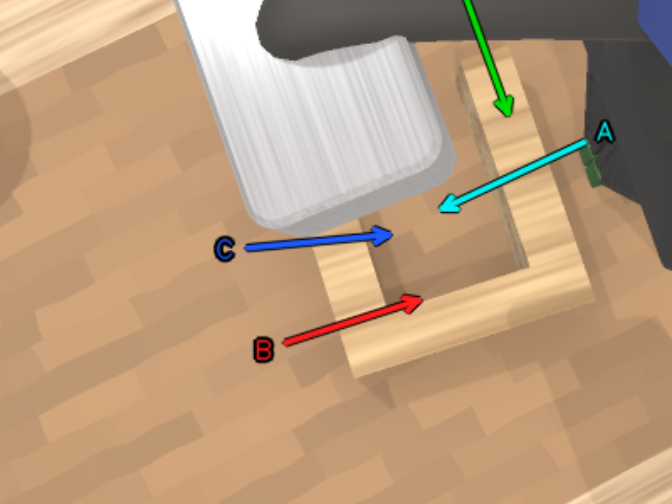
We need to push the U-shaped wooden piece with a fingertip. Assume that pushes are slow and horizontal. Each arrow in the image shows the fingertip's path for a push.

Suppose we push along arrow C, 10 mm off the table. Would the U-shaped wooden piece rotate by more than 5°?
No.
